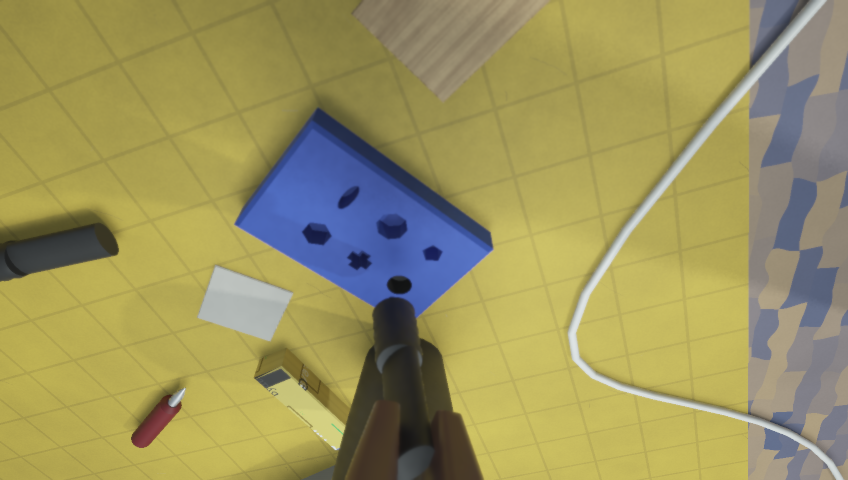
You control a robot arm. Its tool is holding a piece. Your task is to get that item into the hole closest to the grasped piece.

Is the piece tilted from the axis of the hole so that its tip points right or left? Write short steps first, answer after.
Tip at (392, 300)
50 mm back along its center line: (405, 408)
If it were straight, that would be at (382, 425)
The difference has a component of 21.2 px right
At about 3.74 px/mm, that's 21.2 / 3.74 = 5.7 mm
Its tail end leans asin(5.7 / 50) = 7° that way, so its tip points left
Answer: left
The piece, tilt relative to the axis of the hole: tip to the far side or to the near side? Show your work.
If it were straight, the piece would be seen about 42° from end-on
It's seen about 35° from end-on
Its tail end leans 42 - 35 = 7° to the near side, so its tip points to the far side
Answer: far side
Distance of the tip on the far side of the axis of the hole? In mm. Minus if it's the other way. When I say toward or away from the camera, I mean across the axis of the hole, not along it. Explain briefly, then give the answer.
Tip at (392, 300), hole at (399, 285)
Gap along the axis ≈ 13.7 mm
Pushed straight in, it lands at (393, 275)
Its miss has a component of 9.6 px to the near side
Scale that way ≈ 2.08 px/mm
Offset = 9.6 / 2.08 = 4.6 mm
Answer: -4.6
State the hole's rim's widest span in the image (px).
25 px
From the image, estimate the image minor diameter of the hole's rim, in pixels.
19 px
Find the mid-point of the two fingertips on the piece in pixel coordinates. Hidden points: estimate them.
(411, 423)
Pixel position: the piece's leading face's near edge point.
(392, 296)
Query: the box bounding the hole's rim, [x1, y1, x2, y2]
[386, 275, 412, 294]
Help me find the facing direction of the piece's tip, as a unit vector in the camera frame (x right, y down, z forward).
[-0.12, -0.47, 0.87]
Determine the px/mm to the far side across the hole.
2.0
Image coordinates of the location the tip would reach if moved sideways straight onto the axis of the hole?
(397, 310)
